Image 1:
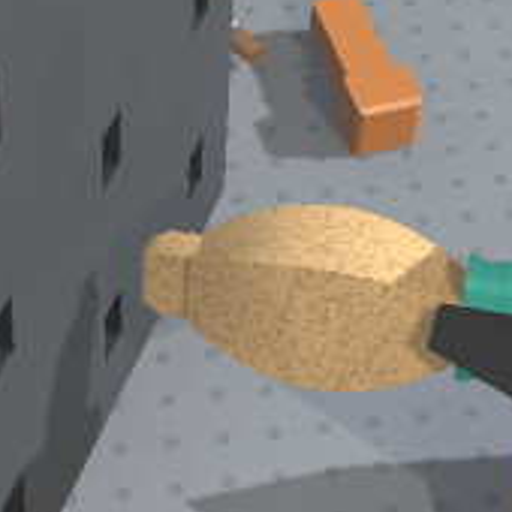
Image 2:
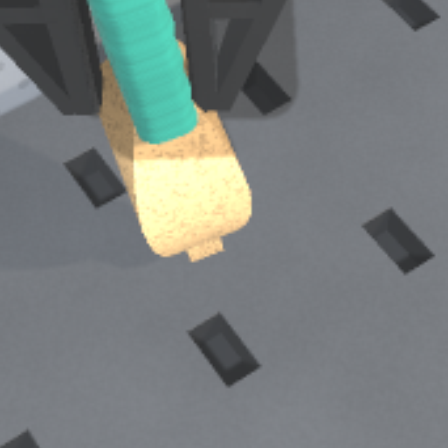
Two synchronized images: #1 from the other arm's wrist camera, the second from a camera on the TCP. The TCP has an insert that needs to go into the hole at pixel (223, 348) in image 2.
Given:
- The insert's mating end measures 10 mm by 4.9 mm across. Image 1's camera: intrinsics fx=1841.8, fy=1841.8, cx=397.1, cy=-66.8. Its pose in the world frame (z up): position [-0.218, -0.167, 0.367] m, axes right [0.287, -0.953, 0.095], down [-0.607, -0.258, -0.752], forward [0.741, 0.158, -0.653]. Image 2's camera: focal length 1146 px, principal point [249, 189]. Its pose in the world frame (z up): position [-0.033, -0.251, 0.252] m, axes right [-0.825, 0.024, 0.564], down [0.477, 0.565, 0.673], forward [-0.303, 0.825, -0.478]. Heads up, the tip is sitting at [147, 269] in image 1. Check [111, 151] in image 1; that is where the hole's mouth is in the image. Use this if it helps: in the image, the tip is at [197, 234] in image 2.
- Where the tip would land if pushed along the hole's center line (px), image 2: [200, 259]

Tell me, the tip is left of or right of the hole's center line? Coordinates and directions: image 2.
Left
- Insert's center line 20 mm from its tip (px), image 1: [295, 292]
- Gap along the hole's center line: 7.3 mm

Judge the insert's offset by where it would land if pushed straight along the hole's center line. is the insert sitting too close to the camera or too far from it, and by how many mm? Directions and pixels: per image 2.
too far from the camera, 15.3 mm

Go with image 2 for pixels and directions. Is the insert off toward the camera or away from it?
away
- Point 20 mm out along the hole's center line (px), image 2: [216, 279]
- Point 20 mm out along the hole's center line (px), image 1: [256, 195]

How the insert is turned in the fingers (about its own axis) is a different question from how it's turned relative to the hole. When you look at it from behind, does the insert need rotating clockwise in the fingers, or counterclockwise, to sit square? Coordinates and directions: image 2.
clockwise

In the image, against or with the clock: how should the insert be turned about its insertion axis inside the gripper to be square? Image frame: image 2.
with the clock
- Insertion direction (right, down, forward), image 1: [-0.95, -0.26, 0.16]
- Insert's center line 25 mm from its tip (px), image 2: [171, 150]
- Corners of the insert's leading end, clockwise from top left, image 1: [151, 237], [150, 284], [142, 301], [143, 254]
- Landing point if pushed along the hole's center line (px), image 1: [95, 253]

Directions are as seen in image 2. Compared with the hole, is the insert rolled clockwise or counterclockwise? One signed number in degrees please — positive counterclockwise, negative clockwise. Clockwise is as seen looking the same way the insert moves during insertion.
-14

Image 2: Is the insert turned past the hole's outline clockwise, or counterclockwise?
clockwise

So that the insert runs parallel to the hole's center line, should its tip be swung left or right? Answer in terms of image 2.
Left

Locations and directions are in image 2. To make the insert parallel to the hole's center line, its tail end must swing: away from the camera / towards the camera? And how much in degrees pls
7 degrees away
